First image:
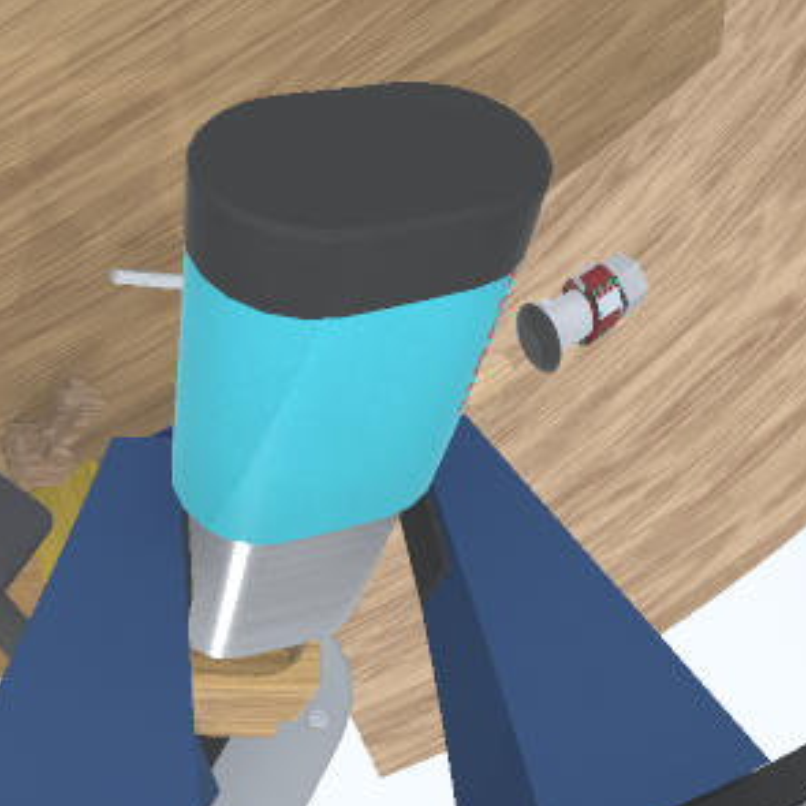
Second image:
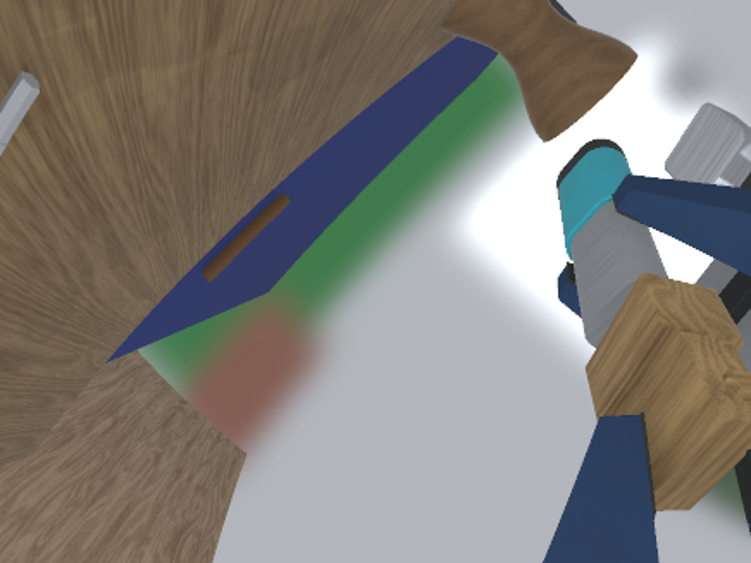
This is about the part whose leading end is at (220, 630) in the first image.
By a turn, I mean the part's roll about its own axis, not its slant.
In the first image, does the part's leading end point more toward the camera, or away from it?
toward
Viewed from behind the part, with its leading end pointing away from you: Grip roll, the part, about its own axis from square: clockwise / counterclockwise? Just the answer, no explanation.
clockwise
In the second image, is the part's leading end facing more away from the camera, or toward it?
away
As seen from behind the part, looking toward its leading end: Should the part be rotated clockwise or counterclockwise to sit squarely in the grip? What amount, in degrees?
24° counterclockwise
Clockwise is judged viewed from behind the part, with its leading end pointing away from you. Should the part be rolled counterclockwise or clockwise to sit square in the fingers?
counterclockwise
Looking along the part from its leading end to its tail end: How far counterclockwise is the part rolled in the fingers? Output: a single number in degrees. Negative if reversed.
24
